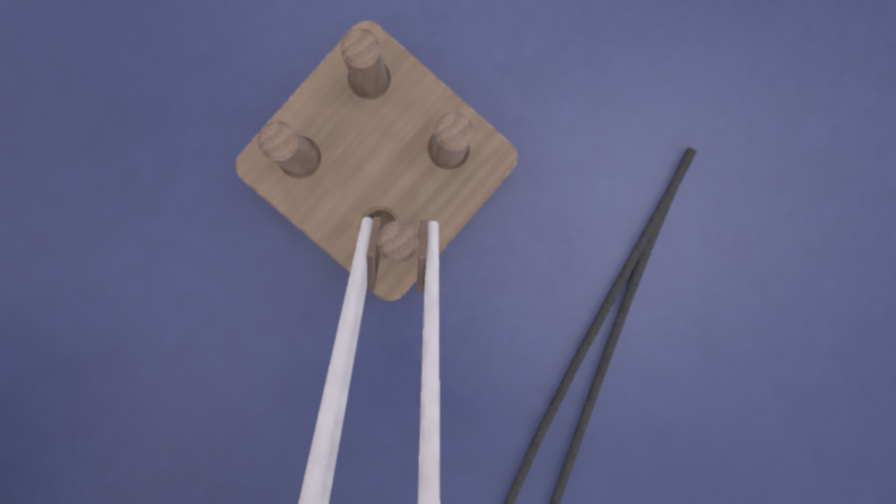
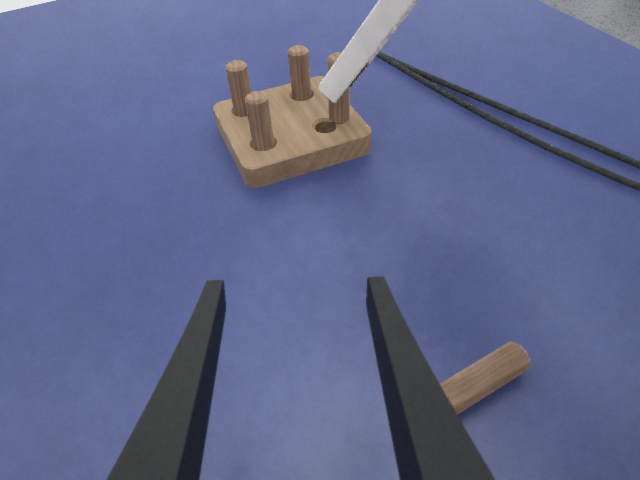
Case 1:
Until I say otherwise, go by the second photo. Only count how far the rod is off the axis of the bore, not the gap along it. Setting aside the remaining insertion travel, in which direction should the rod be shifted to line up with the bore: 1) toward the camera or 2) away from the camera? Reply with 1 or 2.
1
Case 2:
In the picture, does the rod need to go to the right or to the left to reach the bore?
It needs to go to the left.
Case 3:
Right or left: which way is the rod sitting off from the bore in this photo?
right
